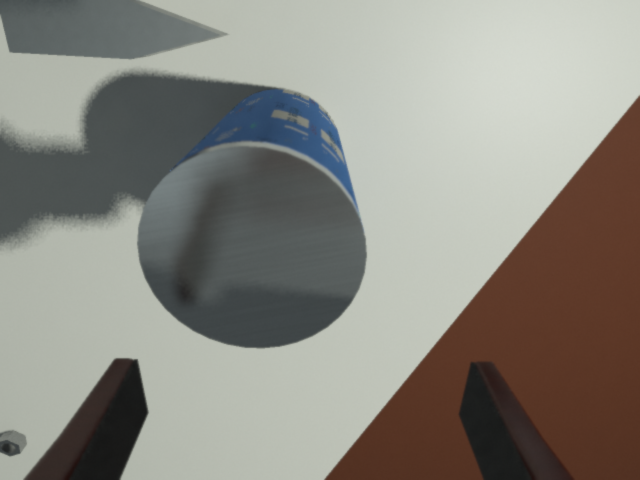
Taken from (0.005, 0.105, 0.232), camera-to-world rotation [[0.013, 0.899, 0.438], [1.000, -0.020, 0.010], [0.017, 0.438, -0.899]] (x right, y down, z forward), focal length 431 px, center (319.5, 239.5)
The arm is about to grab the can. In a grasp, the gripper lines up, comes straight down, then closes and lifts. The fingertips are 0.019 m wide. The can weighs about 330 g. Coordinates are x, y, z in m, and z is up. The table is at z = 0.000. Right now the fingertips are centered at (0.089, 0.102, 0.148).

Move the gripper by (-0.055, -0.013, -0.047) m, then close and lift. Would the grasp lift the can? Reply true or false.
false

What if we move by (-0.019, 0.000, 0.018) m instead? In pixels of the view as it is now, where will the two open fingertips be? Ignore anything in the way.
(95, 383) and (503, 386)

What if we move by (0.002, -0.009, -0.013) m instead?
(130, 358) and (420, 361)
